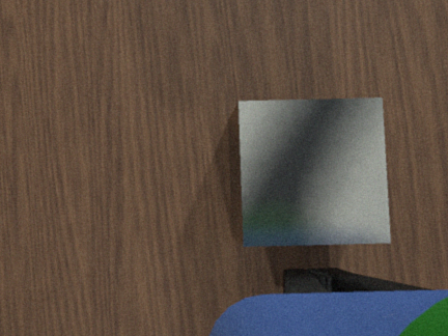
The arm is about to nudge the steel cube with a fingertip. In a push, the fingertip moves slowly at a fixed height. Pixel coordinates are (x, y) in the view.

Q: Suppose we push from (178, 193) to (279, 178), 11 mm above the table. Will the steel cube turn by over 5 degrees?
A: No.
